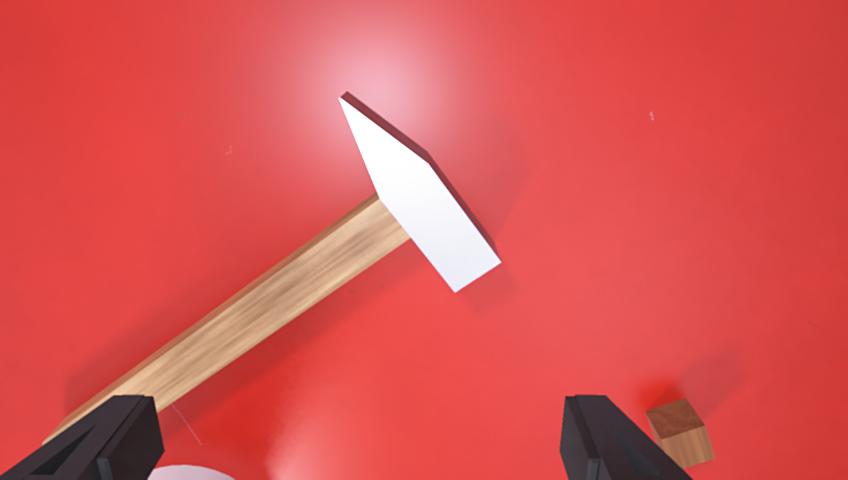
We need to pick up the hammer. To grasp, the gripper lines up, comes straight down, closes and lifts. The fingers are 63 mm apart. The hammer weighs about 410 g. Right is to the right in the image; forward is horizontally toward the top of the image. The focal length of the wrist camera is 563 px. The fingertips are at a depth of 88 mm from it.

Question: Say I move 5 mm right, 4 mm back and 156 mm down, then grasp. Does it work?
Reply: Yes
